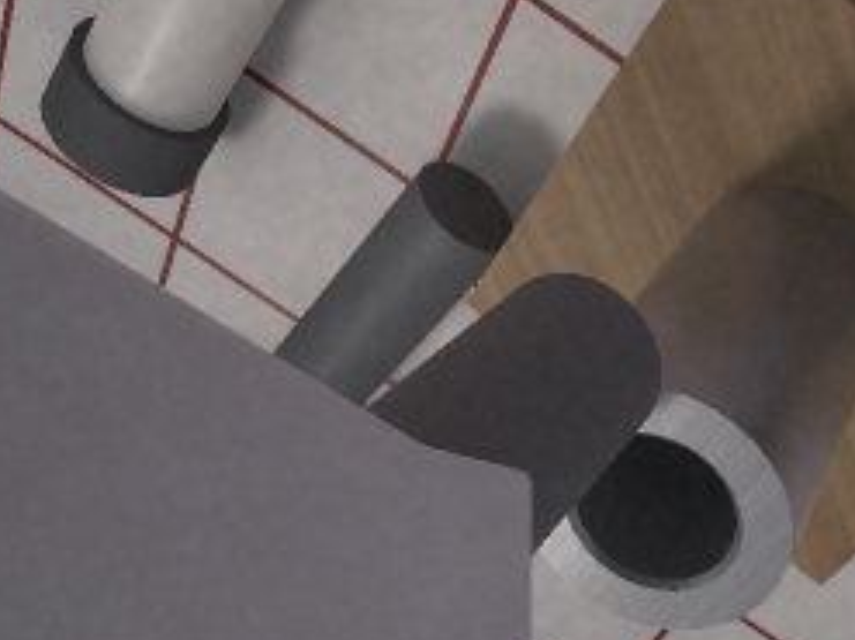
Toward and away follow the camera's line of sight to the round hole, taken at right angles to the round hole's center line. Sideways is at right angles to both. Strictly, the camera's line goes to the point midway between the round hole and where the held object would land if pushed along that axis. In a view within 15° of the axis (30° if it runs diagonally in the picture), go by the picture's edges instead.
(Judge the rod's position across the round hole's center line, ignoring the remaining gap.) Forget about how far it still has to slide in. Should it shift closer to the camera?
No
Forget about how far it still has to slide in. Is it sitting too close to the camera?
Yes
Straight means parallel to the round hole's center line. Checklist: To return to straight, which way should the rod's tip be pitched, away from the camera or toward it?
The tip should be pitched 2° toward the camera.
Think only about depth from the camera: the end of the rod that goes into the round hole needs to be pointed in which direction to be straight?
Toward the camera
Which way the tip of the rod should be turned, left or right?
It should be turned to the left.
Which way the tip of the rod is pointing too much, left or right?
It points too much to the right.
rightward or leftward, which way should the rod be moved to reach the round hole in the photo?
rightward
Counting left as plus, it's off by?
15.1 mm
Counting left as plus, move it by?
-15.1 mm
